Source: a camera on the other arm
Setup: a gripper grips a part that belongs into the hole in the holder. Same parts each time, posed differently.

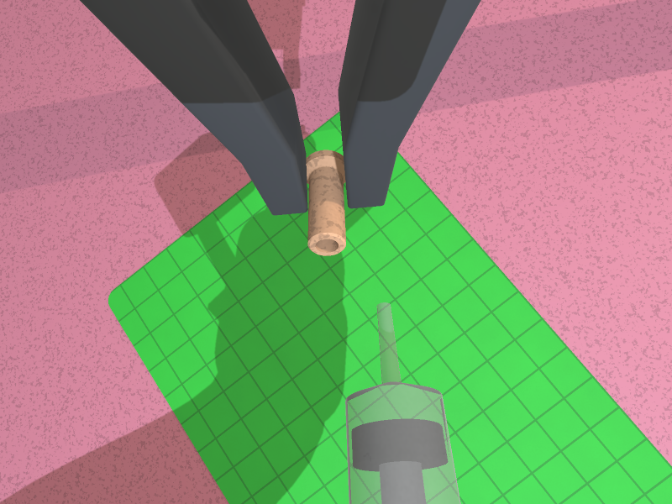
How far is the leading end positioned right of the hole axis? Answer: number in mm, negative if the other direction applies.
+11.5

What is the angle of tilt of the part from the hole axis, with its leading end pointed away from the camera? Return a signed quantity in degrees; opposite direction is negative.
0.0

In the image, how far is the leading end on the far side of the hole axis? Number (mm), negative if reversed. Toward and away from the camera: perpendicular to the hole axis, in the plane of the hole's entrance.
+17.0

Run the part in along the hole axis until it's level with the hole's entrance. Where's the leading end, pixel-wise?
[381, 284]

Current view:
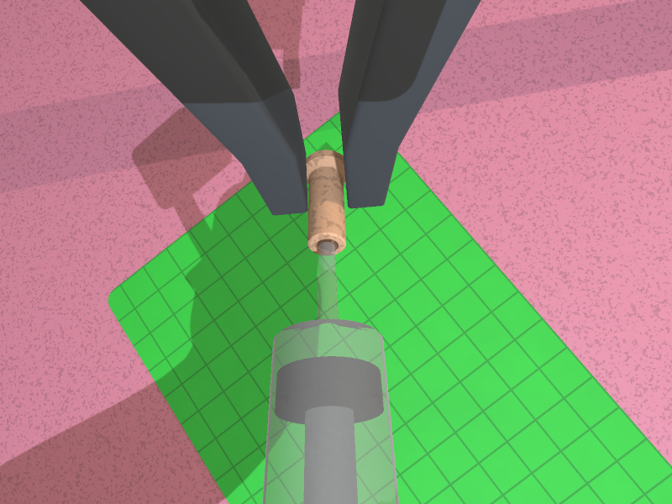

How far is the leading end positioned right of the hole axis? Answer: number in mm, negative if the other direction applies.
0.0

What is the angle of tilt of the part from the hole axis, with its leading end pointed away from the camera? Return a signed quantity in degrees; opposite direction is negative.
0.0

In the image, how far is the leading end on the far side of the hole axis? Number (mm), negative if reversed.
0.0

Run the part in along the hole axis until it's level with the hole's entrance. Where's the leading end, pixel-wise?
[326, 245]

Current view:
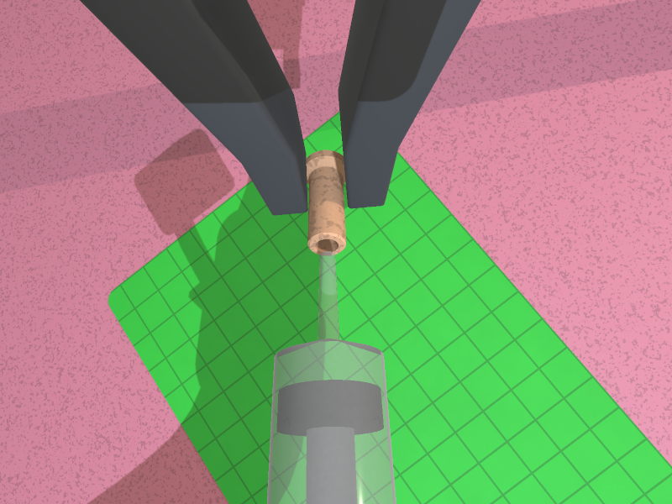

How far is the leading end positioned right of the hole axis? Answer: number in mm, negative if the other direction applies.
0.0

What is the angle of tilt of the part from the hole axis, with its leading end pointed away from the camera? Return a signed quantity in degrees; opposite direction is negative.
-5.1

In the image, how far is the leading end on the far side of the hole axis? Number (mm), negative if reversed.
0.0

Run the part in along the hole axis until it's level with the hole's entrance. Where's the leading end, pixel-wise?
[327, 246]

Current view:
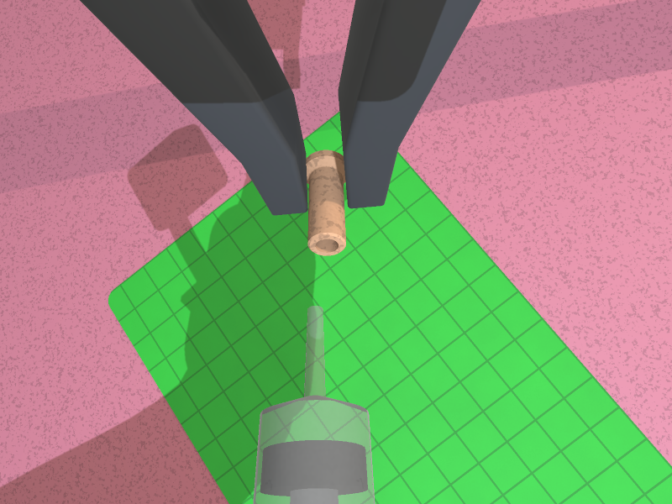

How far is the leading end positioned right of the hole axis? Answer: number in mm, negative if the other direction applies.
-2.5

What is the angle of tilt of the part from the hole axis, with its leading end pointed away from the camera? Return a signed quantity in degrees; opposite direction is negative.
0.0

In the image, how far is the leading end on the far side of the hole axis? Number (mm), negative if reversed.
+8.4

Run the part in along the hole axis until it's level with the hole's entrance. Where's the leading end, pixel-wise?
[315, 268]

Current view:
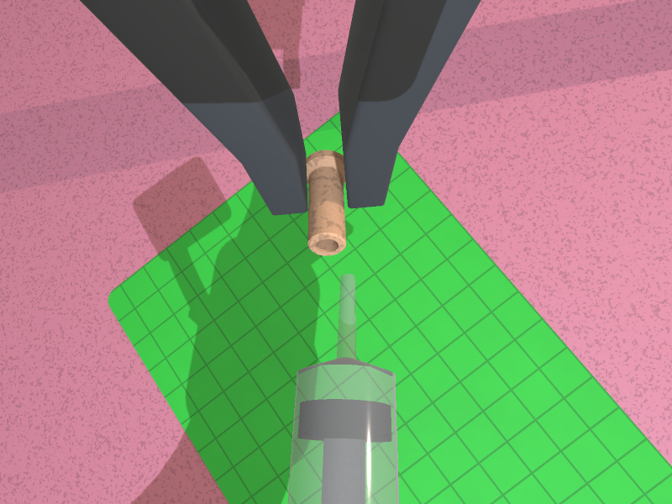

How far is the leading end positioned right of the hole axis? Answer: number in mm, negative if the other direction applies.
+4.3

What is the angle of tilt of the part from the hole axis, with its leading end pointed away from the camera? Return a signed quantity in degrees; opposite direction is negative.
-8.4

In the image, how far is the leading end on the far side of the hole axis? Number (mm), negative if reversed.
+9.2

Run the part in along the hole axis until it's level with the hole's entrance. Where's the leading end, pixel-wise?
[347, 269]

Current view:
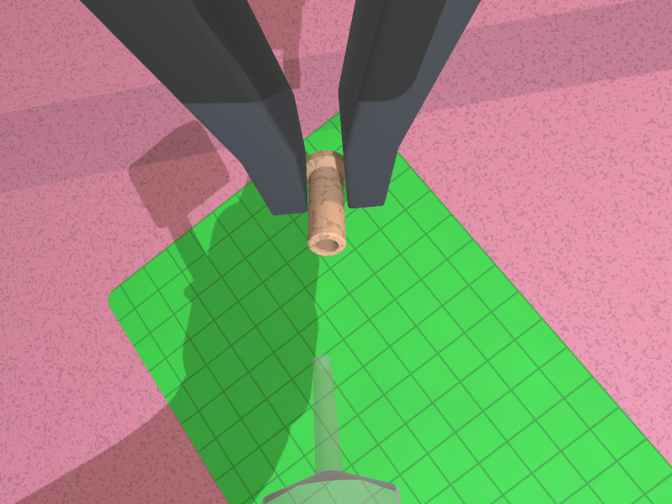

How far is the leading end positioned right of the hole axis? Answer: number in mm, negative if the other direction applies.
-1.2

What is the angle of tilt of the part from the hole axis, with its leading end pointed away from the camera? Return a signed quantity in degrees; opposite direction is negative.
+5.8

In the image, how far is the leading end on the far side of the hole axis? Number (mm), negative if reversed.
+1.2

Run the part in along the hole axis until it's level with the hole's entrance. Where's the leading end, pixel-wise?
[321, 249]

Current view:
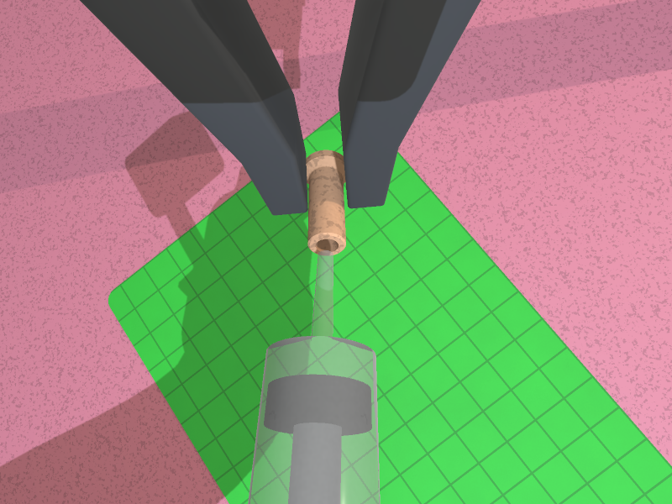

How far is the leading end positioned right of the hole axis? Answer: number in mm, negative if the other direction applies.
-0.3

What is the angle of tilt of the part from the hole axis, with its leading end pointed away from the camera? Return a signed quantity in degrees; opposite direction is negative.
-2.8

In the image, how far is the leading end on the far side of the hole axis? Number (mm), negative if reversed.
+0.2

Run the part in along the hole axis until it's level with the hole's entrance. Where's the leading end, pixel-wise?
[325, 246]

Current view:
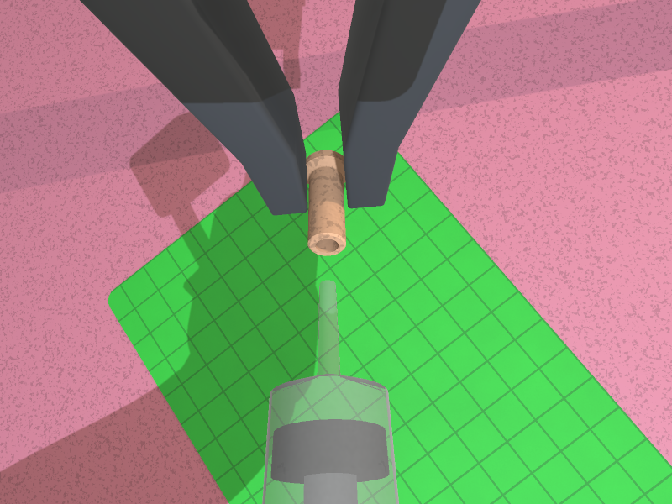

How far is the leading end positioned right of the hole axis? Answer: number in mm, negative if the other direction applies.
0.0

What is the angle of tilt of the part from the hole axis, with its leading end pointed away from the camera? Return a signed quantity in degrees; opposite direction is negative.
0.0

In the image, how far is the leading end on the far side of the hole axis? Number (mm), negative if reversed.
0.0

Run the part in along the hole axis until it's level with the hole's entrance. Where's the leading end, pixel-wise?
[327, 245]
